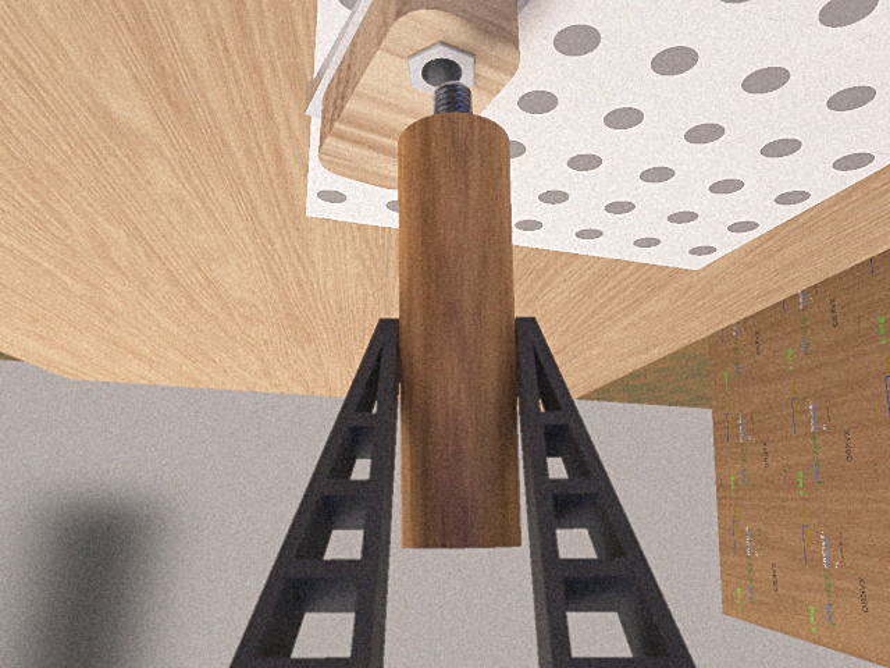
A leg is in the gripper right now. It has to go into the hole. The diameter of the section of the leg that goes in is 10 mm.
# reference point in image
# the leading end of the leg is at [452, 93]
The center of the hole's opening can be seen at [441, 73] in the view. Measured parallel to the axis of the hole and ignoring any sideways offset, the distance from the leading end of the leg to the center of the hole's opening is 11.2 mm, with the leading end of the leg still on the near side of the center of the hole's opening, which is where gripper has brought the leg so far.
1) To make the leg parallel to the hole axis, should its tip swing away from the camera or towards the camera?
Away
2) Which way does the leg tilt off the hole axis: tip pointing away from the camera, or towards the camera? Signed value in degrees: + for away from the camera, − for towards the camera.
-4
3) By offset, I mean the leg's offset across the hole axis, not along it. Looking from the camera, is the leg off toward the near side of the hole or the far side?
Near side
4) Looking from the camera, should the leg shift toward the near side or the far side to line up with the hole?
Far side
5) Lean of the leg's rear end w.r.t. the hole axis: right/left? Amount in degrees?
1° right
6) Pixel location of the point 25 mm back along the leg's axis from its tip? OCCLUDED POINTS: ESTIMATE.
[454, 181]
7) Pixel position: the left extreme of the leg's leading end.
[433, 93]
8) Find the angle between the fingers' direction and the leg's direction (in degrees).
25
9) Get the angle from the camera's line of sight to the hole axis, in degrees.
48
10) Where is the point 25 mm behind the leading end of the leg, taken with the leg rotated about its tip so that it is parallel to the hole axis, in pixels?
[453, 177]
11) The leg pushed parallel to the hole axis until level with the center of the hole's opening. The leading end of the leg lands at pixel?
[452, 58]
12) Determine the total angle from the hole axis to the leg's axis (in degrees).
4
